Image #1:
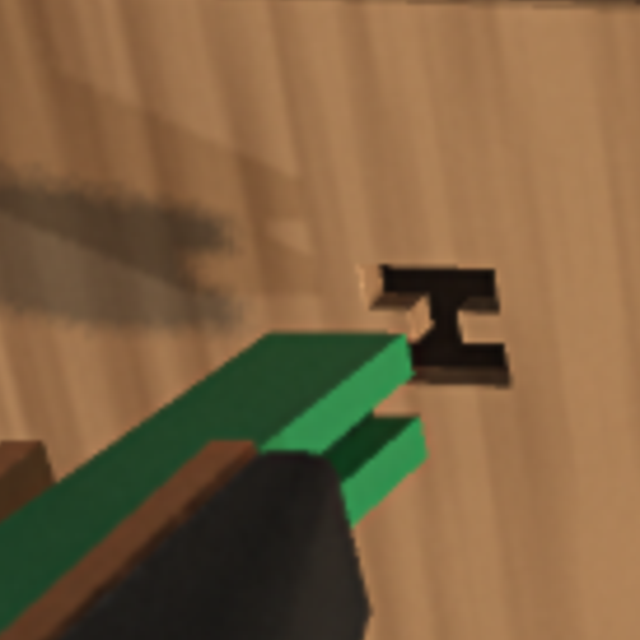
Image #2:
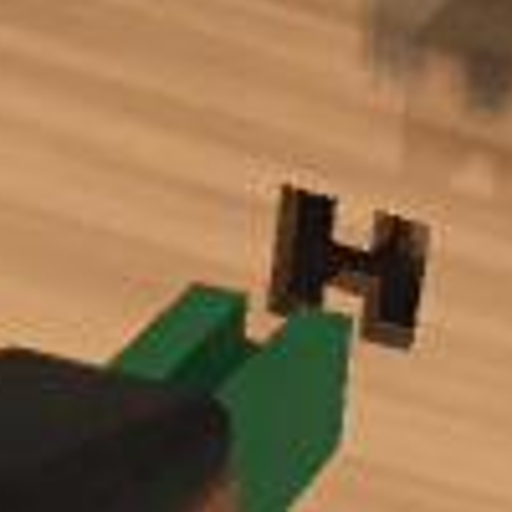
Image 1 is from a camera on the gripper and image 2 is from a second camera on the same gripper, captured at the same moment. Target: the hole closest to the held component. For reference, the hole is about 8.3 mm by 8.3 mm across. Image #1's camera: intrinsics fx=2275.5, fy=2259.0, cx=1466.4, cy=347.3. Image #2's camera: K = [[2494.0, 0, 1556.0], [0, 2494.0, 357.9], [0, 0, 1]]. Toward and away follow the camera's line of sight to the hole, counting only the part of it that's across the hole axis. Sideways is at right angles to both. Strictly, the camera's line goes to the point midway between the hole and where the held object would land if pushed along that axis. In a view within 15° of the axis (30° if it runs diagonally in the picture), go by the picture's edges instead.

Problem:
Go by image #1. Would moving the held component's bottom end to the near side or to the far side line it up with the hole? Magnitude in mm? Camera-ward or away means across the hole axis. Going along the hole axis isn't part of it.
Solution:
Far side, 0.8 mm
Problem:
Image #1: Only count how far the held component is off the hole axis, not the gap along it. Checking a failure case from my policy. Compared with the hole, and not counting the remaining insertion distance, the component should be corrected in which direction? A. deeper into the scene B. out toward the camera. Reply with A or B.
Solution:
A
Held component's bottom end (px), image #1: (353, 391)
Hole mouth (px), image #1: (435, 327)
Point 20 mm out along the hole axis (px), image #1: (288, 475)
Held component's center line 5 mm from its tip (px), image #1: (312, 425)
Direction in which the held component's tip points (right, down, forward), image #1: [0.01, -0.36, 0.93]
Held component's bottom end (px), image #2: (272, 360)
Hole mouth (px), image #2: (347, 269)
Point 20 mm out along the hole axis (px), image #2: (172, 426)
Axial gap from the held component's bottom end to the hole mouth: 11.5 mm
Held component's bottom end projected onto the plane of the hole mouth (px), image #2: (366, 275)
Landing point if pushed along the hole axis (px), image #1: (433, 312)
